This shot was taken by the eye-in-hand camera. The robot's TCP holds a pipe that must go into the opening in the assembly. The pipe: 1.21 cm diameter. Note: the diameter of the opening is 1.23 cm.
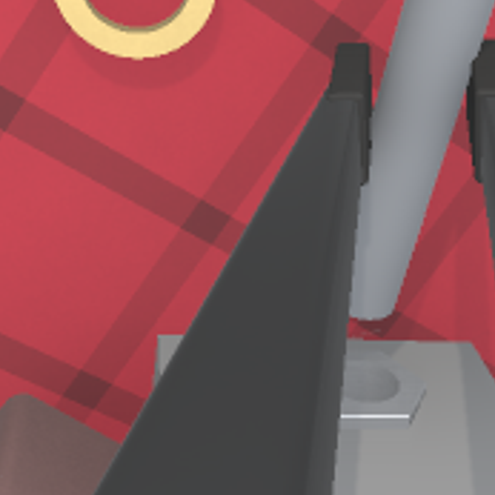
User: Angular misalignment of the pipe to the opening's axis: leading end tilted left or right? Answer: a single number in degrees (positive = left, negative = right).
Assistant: 5.8

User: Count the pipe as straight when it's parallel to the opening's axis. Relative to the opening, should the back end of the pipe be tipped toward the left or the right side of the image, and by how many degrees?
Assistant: Toward the left side, 5.8 degrees

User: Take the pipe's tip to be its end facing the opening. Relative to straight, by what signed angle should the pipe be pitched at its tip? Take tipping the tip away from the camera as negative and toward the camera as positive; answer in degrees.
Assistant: +7.0°

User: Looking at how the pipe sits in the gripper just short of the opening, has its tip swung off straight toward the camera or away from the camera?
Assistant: Its tip has swung 7.0° away from the camera.

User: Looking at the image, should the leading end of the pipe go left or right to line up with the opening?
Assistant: Right

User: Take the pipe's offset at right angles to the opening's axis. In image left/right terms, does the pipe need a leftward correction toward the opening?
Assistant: No

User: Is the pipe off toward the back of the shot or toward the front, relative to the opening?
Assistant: Toward the back

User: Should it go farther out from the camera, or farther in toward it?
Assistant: Farther in toward the camera, 5.7 mm.

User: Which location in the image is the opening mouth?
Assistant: [362, 380]

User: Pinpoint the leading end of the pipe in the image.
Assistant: [358, 296]

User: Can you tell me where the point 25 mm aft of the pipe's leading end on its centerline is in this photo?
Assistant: [399, 164]

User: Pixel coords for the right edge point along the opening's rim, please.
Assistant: [399, 387]

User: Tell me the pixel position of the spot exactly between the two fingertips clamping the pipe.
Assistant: [419, 82]

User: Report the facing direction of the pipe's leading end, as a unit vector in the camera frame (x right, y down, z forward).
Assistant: [-0.26, 0.85, 0.46]
